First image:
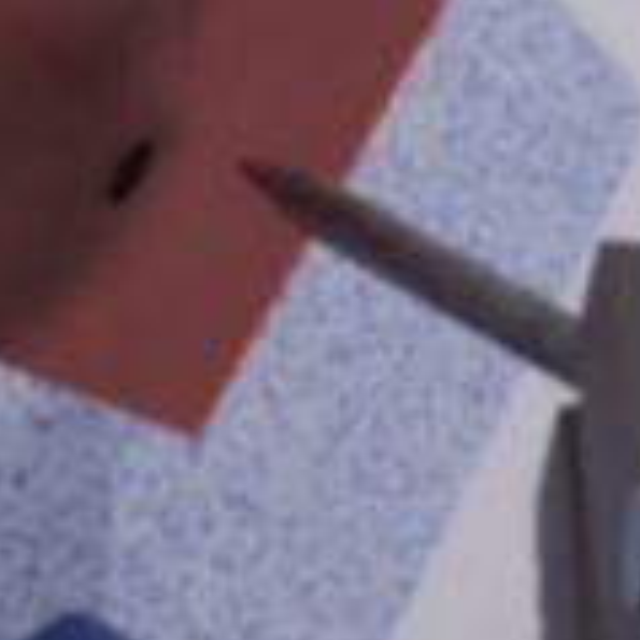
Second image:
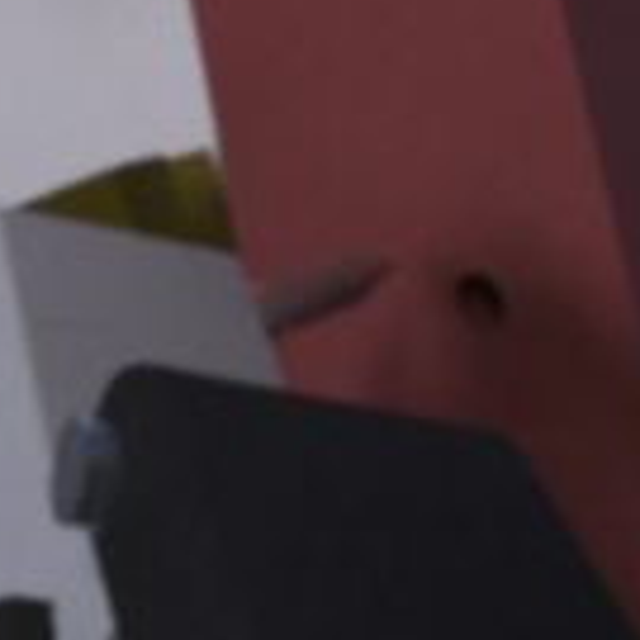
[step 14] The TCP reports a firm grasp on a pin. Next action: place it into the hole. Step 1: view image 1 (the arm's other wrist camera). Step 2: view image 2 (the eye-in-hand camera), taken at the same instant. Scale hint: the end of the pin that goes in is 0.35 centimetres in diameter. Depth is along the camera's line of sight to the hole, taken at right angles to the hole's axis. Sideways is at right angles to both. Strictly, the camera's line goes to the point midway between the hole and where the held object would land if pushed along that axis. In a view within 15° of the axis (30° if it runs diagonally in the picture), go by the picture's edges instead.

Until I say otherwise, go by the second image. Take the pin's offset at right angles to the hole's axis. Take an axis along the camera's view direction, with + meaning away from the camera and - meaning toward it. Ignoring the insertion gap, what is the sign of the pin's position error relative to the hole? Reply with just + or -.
+
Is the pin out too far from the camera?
Yes
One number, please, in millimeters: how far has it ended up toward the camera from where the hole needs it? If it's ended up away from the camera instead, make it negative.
-2.7 mm
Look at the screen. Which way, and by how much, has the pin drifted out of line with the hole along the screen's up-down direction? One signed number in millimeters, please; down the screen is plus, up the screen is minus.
-4.4 mm
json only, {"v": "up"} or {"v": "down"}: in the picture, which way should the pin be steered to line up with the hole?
{"v": "down"}
